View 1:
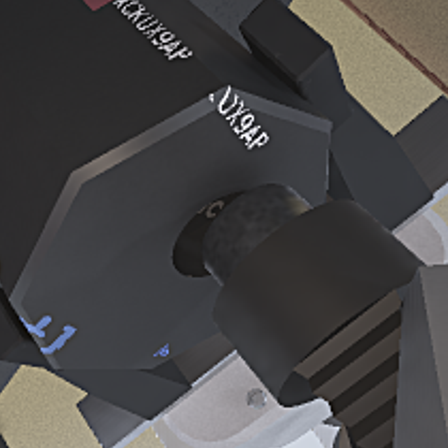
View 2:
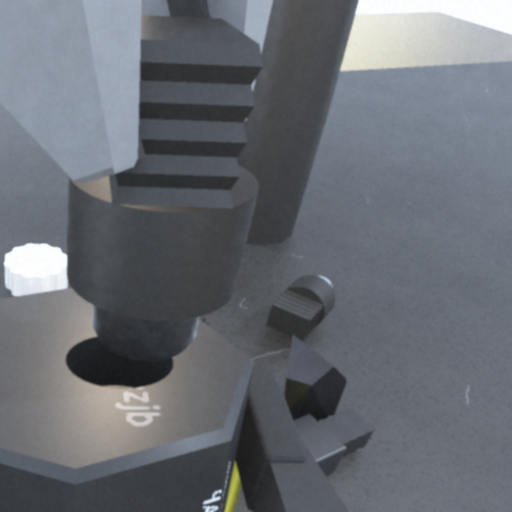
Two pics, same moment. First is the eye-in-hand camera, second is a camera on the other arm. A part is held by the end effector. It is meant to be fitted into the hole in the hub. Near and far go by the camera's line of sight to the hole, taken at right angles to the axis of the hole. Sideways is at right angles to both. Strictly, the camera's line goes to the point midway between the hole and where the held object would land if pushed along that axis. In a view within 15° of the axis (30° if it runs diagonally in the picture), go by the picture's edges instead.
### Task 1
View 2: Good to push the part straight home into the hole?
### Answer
Not yet. Swing the part's rear end 2° left and 6° to the far side, pivoting on its tip. Shift the part 3.3 mm left and 3.1 mm to the near side. Then push it straight in.
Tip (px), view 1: (243, 224)
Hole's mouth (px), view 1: (220, 236)
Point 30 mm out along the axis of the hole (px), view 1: (349, 393)
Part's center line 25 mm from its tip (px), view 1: (368, 357)
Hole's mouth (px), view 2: (119, 359)
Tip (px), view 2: (143, 333)
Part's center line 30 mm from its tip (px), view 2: (169, 117)
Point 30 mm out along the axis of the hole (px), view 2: (130, 141)
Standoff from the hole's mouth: 2.9 mm
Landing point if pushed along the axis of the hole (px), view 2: (141, 350)
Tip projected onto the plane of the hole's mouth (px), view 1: (232, 211)
